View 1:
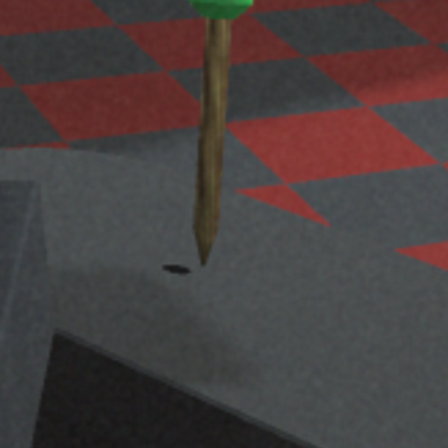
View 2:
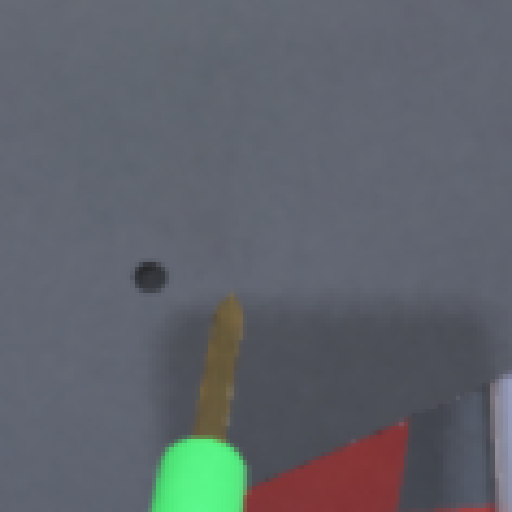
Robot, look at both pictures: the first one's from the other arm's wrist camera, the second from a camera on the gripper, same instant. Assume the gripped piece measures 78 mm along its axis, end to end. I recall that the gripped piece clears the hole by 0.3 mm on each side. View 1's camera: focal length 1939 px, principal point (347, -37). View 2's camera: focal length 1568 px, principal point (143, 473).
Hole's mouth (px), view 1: (176, 269)
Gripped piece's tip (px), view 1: (203, 266)
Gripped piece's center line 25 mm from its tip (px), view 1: (218, 32)
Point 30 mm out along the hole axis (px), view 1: (223, 4)
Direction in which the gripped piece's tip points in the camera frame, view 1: [-0.06, 1.00, 0.03]
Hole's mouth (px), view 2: (150, 277)
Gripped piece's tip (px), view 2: (232, 293)
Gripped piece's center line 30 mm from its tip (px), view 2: (200, 486)
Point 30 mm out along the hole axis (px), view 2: (151, 445)
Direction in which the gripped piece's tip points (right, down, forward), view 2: [0.13, -0.60, 0.79]
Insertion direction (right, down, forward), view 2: [0.00, -0.55, 0.83]
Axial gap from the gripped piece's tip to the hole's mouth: 0.29 cm
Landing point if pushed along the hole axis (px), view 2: (230, 279)
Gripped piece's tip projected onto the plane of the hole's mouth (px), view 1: (198, 292)
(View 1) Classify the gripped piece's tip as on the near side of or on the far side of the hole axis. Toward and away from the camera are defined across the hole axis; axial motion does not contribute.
Near side
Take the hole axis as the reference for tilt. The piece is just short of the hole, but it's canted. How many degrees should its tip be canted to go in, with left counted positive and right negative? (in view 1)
+6°
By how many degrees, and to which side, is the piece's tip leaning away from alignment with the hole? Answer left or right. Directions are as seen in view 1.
6 degrees, right
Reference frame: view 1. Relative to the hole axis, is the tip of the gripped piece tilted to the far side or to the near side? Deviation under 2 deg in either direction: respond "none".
Near side
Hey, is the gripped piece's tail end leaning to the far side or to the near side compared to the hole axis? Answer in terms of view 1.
Far side
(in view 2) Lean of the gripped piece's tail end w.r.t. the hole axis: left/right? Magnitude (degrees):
Left, 8 deg
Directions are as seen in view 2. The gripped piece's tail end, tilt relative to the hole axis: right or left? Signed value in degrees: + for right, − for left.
-8
